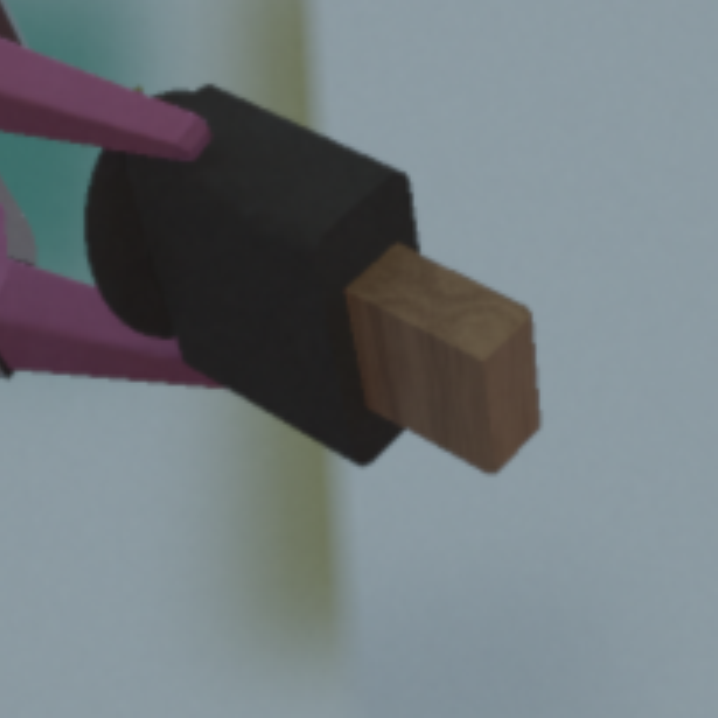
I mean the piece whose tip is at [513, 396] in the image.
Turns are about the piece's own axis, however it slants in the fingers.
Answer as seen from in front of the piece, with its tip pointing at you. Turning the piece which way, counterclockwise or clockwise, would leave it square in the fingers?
counterclockwise
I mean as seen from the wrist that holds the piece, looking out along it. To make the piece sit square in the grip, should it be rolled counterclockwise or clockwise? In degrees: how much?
clockwise, 8°
